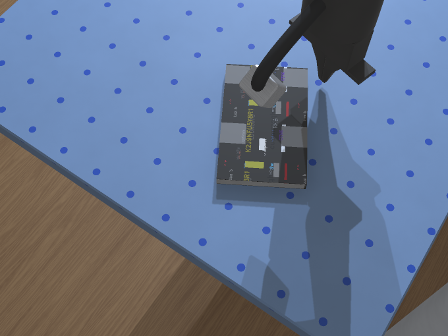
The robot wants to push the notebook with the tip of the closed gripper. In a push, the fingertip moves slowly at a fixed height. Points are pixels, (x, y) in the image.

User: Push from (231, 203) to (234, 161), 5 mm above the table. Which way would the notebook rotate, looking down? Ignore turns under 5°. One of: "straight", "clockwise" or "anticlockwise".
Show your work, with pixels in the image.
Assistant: In the image, it goes mostly up.
The center of mass is at (264, 123).
The push's line passes left of the center of mass.
Pushing up, left of the center of mass, turns it clockwise.
Answer: clockwise
